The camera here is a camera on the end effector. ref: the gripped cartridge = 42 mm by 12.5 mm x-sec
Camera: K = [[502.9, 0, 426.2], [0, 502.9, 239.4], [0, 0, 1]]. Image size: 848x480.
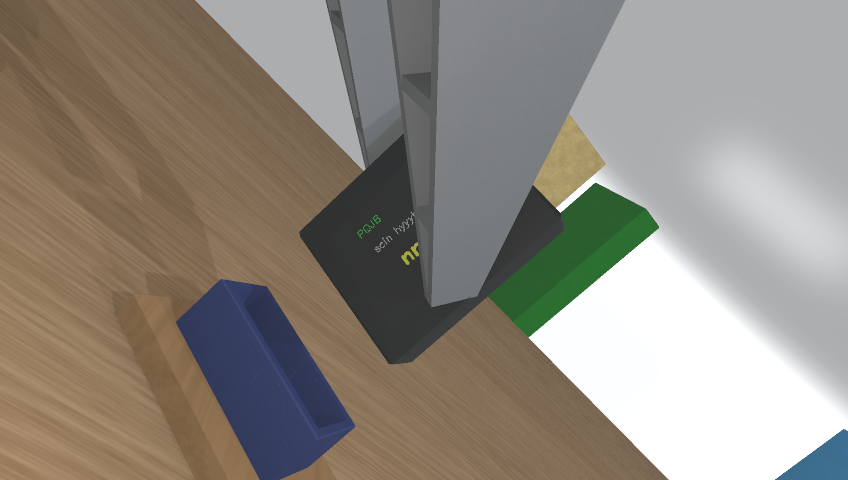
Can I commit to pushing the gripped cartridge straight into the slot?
Yes. It's lined up and straight, so slide it straight in.

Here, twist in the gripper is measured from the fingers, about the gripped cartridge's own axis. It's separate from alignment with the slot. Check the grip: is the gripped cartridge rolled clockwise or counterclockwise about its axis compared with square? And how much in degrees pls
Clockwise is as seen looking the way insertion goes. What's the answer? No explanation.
counterclockwise, 30 degrees

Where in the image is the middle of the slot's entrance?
[289, 352]

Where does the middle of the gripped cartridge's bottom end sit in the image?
[352, 298]

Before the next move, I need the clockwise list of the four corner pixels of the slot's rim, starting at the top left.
[232, 285], [265, 290], [347, 419], [318, 428]

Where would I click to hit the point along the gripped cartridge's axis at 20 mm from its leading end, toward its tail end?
[409, 246]

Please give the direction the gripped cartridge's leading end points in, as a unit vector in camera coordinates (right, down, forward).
[-0.74, 0.66, 0.12]

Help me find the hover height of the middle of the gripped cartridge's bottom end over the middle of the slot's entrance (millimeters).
22.2 mm

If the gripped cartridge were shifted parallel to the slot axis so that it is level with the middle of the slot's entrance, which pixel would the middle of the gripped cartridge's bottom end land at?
[290, 354]

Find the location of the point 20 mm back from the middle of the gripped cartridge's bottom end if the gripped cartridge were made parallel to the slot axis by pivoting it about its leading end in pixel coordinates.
[409, 246]

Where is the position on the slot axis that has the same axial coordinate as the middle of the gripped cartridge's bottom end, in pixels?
[350, 296]

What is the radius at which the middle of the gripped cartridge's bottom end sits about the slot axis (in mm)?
0.7 mm
